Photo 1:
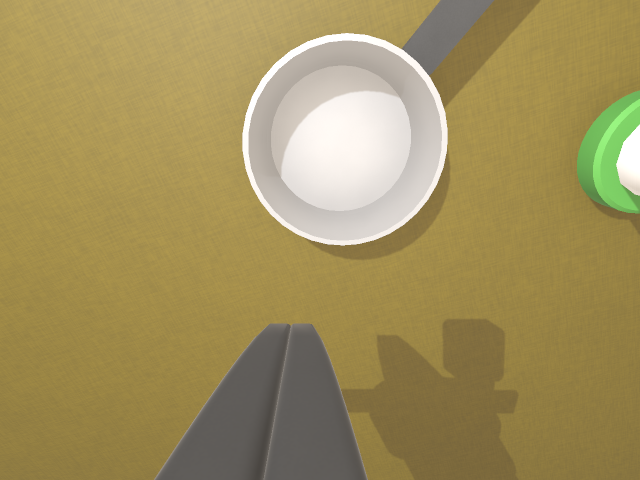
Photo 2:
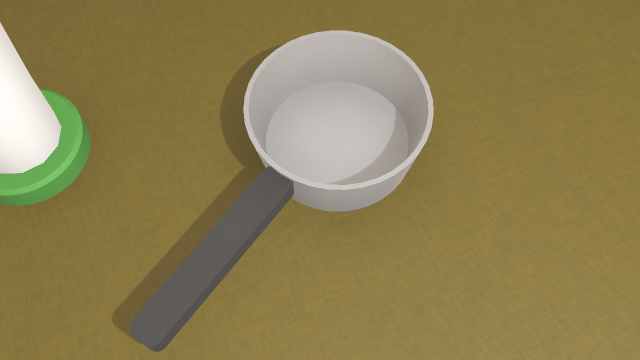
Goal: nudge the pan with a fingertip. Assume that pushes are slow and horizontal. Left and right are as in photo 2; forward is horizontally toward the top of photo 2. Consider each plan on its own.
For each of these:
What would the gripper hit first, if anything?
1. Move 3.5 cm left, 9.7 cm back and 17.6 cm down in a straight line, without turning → The pan
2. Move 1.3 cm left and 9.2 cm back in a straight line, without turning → Nothing
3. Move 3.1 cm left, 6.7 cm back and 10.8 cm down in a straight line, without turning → Nothing
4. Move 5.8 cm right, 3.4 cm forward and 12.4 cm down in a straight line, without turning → Nothing
